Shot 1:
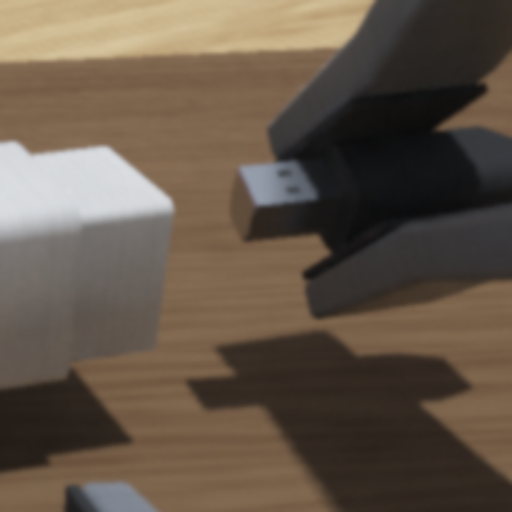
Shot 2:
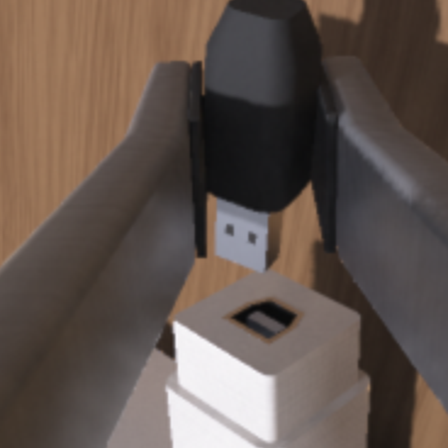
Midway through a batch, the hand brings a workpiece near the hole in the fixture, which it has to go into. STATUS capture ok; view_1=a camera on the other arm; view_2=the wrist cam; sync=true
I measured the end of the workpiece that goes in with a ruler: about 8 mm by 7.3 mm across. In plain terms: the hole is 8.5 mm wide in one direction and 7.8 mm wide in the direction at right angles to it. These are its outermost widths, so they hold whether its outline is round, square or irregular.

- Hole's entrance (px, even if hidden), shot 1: [128, 247]
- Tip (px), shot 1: [240, 208]
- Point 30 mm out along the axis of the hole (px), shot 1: [329, 220]
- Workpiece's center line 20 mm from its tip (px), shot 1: [386, 192]
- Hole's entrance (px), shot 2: [266, 317]
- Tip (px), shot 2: [251, 251]
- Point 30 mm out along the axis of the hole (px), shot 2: [263, 144]
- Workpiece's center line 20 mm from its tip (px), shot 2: [259, 134]
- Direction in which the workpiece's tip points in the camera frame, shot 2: [-0.07, 0.89, 0.46]
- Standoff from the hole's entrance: 14.9 mm
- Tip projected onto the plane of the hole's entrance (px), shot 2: [254, 334]
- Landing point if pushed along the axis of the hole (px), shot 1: [137, 221]
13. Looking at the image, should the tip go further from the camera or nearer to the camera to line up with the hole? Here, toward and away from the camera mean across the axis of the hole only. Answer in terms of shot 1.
Further
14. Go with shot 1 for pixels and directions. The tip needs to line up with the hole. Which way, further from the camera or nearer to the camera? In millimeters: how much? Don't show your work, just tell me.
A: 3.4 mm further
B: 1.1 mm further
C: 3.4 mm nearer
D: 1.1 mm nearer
A
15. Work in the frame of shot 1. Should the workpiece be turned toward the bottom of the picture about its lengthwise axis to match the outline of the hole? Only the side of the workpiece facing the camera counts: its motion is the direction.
No
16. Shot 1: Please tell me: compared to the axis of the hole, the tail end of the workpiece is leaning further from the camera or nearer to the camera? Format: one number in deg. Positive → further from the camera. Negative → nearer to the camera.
-8
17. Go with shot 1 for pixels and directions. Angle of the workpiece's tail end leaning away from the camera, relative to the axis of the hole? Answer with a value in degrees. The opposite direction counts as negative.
-8
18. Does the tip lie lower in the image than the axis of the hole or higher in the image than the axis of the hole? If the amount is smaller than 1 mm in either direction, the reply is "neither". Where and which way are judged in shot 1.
Higher
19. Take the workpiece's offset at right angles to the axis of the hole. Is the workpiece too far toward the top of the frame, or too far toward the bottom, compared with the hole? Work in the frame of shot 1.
Too far toward the top
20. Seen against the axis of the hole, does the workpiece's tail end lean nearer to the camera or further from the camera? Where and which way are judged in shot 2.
Nearer
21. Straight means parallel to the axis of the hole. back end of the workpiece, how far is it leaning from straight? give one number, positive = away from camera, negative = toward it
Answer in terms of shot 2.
-7°
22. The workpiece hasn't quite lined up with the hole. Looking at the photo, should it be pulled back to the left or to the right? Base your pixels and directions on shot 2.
It should be pulled back to the right.
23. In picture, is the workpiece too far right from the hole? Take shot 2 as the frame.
No
